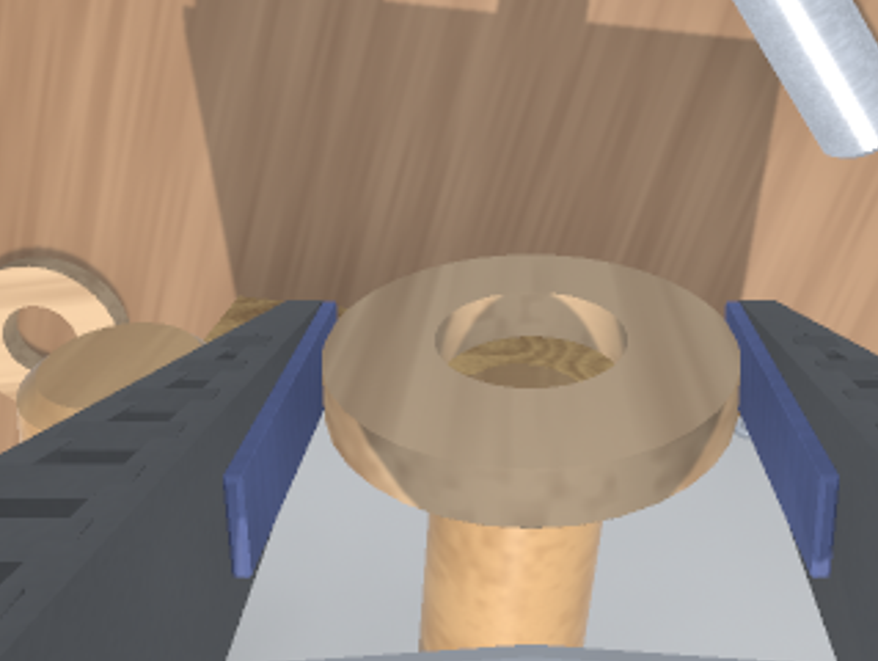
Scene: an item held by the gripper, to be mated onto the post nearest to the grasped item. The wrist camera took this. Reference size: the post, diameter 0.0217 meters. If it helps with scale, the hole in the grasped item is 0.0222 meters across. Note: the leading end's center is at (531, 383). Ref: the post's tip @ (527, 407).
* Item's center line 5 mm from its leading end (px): (531, 344)
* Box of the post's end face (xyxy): [453, 363, 600, 459]
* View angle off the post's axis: 53 degrees
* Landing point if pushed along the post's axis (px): (527, 412)
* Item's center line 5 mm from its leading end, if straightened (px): (535, 345)
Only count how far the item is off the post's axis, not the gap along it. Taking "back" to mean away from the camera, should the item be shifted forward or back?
back
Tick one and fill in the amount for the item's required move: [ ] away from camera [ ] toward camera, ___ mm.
Away from camera, 1 mm
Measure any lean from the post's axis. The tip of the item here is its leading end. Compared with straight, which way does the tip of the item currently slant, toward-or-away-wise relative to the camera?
Toward the camera
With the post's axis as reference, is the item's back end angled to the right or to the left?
Left
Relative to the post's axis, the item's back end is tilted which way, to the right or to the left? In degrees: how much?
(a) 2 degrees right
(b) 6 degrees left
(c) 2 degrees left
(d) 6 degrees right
b
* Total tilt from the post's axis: 7 degrees
